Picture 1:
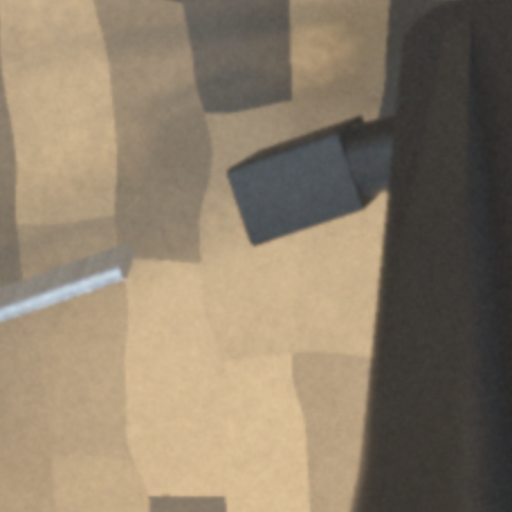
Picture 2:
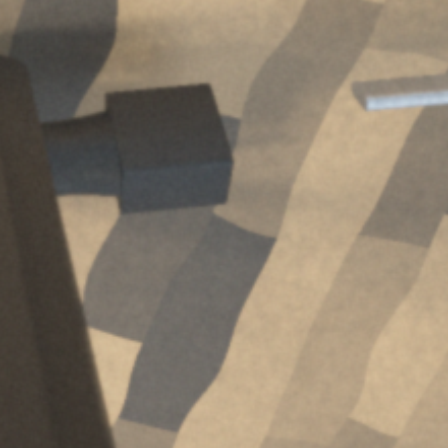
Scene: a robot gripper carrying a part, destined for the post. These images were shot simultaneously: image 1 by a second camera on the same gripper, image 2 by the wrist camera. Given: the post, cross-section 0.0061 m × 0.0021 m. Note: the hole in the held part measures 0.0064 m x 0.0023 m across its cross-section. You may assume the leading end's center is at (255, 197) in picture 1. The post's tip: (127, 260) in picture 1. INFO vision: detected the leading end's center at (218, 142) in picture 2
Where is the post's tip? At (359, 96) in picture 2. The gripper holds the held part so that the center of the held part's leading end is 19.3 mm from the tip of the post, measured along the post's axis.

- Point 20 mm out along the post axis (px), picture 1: (275, 208)
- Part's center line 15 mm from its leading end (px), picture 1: (370, 157)
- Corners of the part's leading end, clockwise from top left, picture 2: (210, 80), (235, 161), (227, 206), (203, 125)
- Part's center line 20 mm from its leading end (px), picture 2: (67, 157)
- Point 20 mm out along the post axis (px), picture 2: (209, 109)
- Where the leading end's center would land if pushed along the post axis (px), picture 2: (364, 129)
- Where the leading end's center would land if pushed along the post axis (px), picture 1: (109, 248)

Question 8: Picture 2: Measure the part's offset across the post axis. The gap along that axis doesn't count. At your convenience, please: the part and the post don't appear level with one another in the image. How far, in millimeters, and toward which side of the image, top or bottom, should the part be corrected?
Toward the top, 4.4 mm

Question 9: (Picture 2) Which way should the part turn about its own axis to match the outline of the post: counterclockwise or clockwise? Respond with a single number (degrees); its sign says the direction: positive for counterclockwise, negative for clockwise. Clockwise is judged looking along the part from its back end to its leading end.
23

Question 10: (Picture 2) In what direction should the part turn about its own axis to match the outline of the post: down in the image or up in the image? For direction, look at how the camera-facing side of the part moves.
Up

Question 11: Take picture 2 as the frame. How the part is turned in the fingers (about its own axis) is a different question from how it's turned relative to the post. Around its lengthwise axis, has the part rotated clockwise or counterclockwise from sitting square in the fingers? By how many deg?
Clockwise, 23 degrees

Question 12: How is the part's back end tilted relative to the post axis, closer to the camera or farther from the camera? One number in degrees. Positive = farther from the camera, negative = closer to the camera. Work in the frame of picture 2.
-1

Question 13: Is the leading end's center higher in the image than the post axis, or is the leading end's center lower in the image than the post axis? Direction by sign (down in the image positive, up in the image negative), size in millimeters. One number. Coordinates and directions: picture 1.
-2.1
